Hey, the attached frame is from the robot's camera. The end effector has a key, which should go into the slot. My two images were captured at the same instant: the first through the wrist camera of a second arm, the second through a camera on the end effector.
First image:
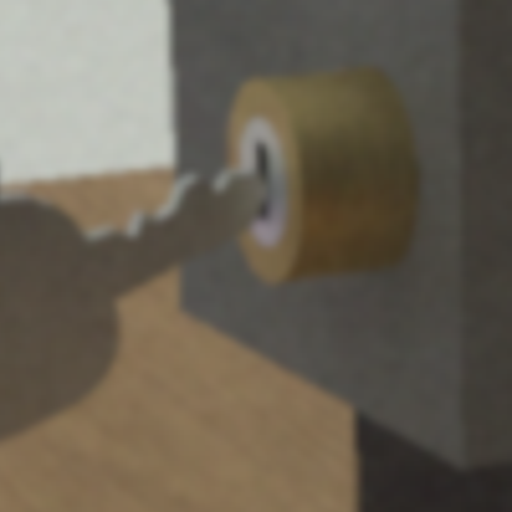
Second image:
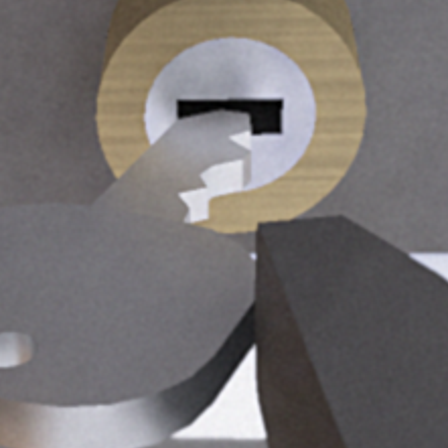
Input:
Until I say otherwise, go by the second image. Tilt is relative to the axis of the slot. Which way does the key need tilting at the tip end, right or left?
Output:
Left
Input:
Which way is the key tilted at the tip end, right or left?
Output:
Right
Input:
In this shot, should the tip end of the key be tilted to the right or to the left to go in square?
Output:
It should be tilted to the left.
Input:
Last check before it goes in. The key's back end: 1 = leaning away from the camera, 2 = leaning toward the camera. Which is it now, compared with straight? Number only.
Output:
2
